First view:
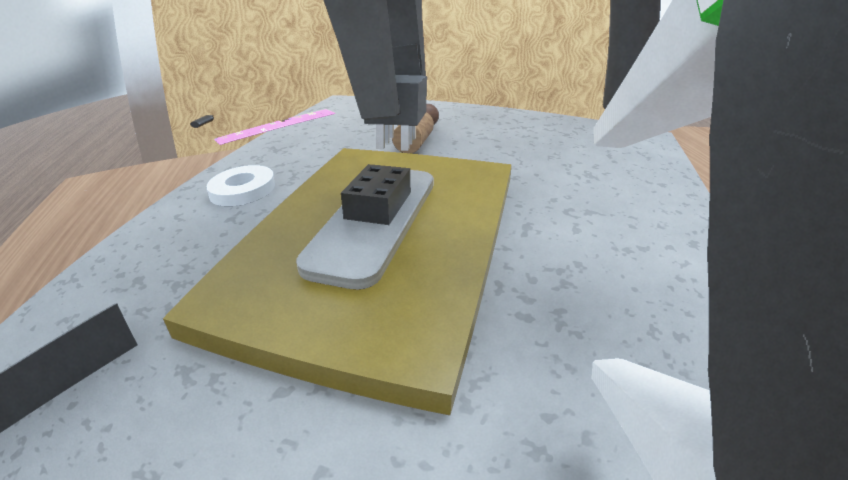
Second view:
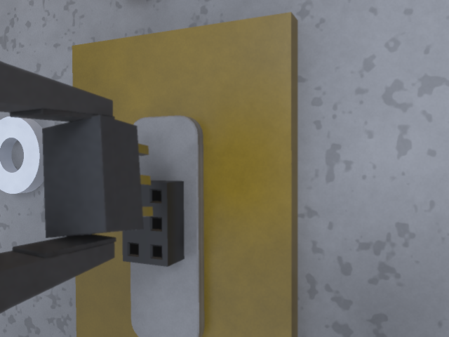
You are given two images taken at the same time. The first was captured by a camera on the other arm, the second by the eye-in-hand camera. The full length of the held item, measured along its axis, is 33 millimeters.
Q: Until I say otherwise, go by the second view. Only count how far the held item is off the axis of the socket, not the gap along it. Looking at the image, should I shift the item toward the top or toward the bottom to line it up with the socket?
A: Shift it toward the bottom of the image.
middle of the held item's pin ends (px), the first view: [397, 143]

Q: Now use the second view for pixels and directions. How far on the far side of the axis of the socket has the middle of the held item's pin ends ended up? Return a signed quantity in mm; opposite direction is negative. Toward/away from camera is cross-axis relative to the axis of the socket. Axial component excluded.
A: -8

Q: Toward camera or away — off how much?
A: 8 mm toward the camera.
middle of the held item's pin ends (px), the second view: [134, 182]
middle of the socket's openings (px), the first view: [377, 179]

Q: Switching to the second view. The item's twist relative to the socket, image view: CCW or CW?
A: CCW

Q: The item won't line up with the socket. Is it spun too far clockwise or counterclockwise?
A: It's spun 8.3° too far counterclockwise.

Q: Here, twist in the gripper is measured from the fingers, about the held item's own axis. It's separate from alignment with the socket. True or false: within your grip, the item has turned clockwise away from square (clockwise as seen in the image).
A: False

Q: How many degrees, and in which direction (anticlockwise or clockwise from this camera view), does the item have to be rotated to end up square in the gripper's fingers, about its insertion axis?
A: 8.3°, clockwise

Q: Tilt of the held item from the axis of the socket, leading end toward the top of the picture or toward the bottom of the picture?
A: down
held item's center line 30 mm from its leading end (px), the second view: [79, 178]
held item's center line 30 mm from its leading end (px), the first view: [397, 84]
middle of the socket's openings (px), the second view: [144, 223]
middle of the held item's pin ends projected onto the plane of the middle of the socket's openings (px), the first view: [397, 166]
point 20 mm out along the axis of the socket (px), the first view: [375, 141]
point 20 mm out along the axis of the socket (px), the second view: [113, 230]
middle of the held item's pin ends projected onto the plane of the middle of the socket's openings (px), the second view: [152, 181]
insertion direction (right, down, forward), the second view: [0.41, -0.03, 0.91]

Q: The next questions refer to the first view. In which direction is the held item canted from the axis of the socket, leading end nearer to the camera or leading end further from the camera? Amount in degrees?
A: nearer, 6.0°

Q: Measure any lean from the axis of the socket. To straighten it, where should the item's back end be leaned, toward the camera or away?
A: It should be leaned toward the camera.
